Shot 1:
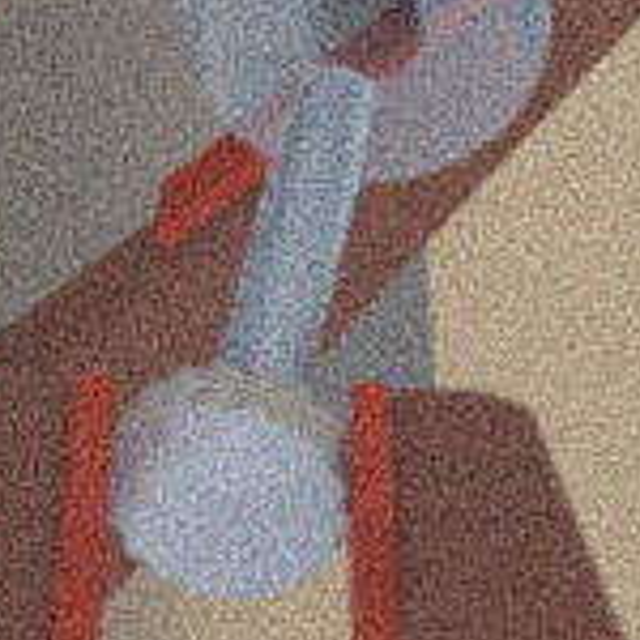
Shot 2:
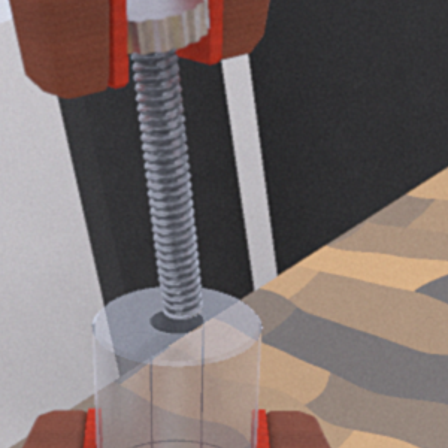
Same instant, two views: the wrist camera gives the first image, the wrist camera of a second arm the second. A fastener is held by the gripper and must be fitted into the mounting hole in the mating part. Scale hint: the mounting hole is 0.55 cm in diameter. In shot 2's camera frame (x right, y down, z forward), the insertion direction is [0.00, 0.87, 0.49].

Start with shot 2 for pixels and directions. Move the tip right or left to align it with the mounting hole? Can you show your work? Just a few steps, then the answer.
Tip at (183, 309), mounting hole at (177, 321)
Gap along the axis ≈ 2.6 mm
Pushed straight in, it lands at (182, 332)
Its miss has a component of 6.0 px right
Scale that way ≈ 10.04 px/mm
Offset = 6.0 / 10.04 = 0.6 mm
Final answer: Left

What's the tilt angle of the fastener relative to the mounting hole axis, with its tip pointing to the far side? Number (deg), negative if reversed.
7

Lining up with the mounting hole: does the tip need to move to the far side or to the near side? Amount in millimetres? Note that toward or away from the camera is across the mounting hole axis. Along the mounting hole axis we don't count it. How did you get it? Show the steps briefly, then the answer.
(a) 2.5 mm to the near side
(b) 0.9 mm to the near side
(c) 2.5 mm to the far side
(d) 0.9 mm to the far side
Shot 2: tip at (183, 309), mounting hole at (177, 321)
Shot 1: tip at (336, 100), mounting hole at (366, 31)
Let g be the gap along the axis, d the offset away from shot 2's camera, and s the offset to the right in shot 2
s ≈ 0.6 mm
In shot 2 it looks 1.1 mm out along the axis: 0.89 g + 0.46 d = 1.1
In shot 1 it looks 3.1 mm out along the axis: 0.5 g - 0.57 d + 0.66 s = 3.1
Solving: g = 2.5 mm, d = -2.5 mm
Final answer: c

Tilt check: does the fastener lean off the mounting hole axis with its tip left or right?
Right

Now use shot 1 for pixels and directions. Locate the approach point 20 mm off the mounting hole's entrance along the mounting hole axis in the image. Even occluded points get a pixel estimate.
(375, 272)

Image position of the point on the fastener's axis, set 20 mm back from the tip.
(267, 350)

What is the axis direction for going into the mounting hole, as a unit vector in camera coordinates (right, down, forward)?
[0.01, -0.56, 0.83]

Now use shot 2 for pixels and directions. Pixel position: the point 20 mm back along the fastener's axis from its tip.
(161, 117)

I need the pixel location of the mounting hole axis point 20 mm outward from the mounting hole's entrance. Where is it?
(177, 127)

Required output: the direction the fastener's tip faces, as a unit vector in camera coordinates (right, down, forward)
[0.10, 0.81, 0.58]

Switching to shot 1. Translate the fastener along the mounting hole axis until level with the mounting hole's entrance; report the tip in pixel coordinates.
(335, 71)
